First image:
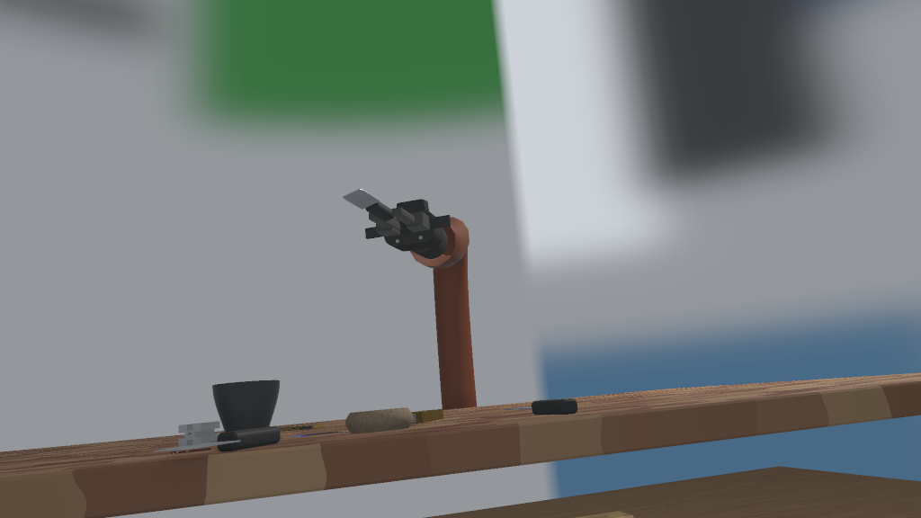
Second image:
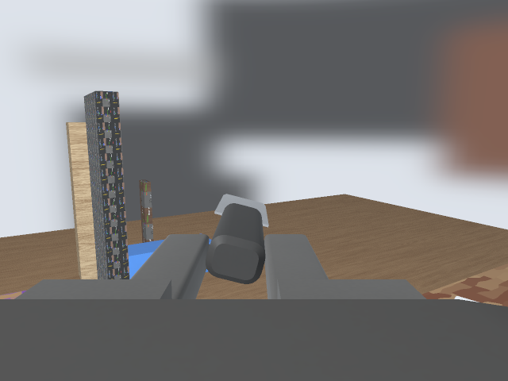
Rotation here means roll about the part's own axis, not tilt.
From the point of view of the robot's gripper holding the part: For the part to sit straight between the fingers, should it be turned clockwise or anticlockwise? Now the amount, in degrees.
15° anticlockwise
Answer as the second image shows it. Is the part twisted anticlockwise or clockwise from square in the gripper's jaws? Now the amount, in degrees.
15° clockwise
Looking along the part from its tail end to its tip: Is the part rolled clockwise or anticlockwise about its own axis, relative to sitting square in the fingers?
Clockwise
